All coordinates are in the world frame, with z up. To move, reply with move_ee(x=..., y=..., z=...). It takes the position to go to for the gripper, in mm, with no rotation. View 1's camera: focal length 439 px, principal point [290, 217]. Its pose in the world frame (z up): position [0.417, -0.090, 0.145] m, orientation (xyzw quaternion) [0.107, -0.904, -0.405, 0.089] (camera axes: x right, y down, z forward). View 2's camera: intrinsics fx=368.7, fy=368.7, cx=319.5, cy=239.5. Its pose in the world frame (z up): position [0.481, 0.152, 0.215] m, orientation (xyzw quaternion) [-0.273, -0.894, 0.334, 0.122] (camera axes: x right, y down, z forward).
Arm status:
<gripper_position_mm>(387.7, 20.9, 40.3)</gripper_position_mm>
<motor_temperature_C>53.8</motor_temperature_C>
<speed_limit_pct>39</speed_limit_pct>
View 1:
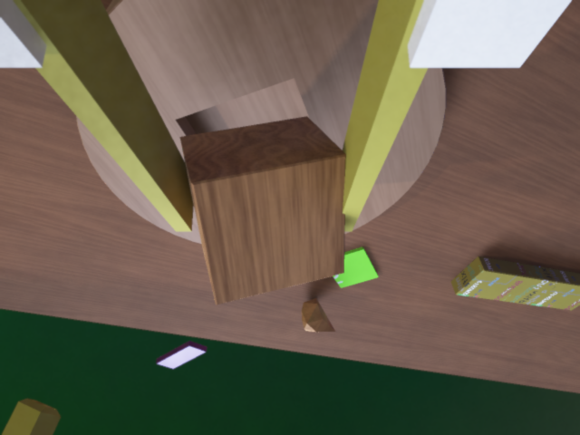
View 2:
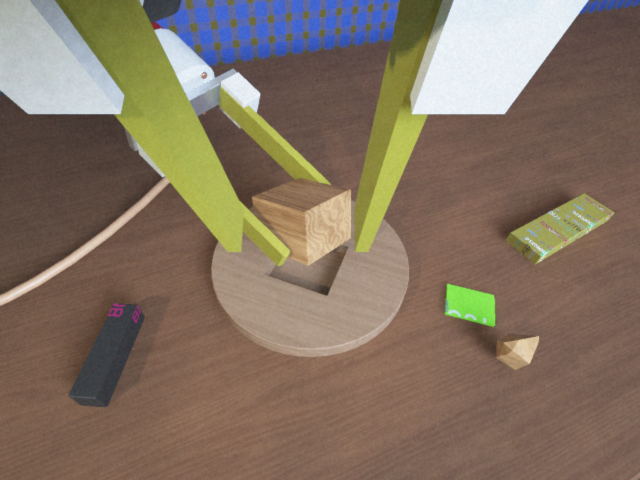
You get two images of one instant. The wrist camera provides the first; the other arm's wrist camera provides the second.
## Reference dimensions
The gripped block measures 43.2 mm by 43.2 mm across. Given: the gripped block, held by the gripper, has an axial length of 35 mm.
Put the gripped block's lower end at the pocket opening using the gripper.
move_ee(x=385.2, y=20.8, z=19.4)
